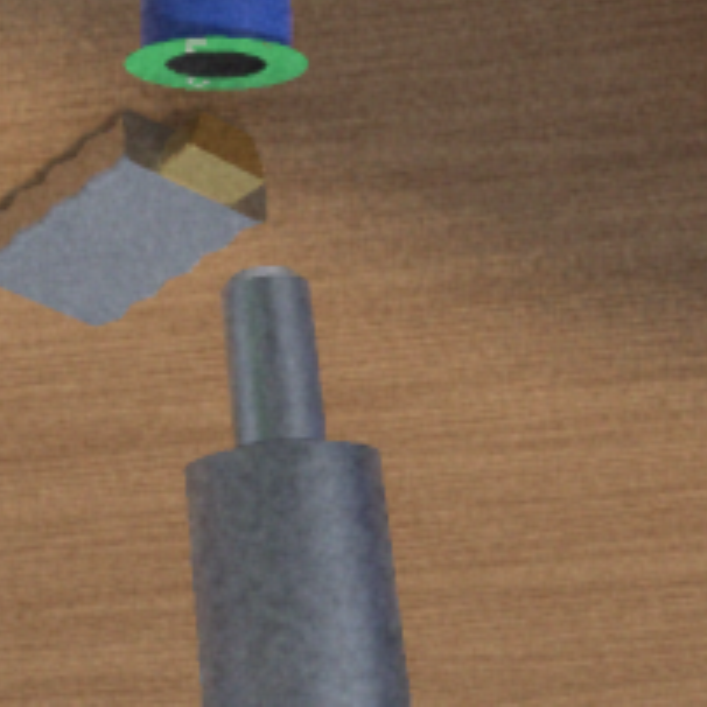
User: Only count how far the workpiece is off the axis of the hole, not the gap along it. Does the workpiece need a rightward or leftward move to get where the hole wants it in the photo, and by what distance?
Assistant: Leftward, 2.8 mm
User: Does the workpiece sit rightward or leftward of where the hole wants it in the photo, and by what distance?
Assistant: Rightward, 2.8 mm
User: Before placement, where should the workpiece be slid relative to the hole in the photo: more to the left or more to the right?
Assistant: It should be slid more to the left.
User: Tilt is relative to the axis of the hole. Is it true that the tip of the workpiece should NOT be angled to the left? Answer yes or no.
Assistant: yes
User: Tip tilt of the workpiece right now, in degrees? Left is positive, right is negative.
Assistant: +5°
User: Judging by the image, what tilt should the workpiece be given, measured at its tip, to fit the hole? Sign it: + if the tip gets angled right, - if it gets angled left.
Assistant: 5°
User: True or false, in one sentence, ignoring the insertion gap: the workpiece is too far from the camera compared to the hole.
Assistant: True, it is too far from the camera.
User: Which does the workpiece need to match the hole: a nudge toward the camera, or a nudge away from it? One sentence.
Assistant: It needs a nudge toward the camera.
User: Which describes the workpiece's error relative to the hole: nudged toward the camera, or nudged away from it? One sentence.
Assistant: It's nudged away from the camera.
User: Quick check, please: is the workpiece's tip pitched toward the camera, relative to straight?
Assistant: No
